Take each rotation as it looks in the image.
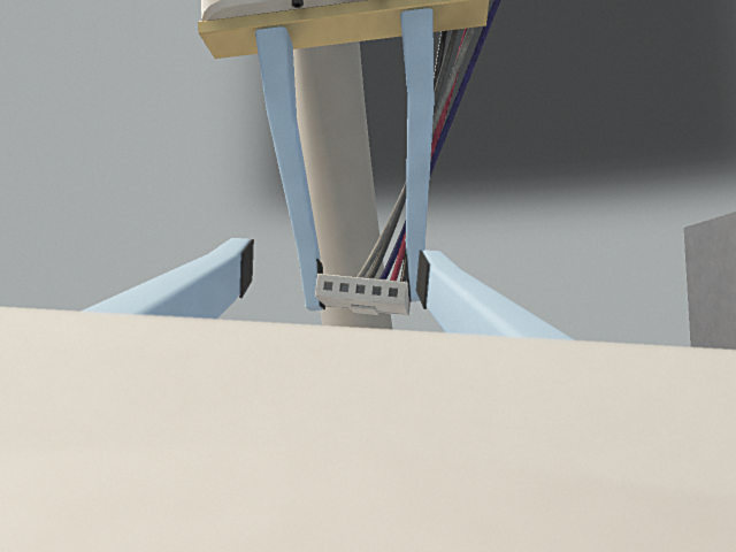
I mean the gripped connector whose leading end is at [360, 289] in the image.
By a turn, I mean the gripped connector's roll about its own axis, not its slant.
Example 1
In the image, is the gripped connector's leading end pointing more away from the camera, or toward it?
toward

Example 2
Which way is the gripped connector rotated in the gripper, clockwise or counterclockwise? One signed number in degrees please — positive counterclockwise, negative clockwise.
-11
